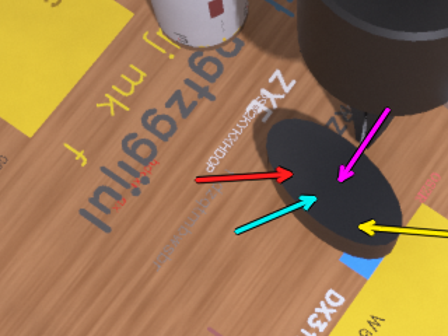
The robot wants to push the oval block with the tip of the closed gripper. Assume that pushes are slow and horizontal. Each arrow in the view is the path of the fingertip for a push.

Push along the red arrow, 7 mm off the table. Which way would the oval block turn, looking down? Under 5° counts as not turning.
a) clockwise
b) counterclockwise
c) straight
a
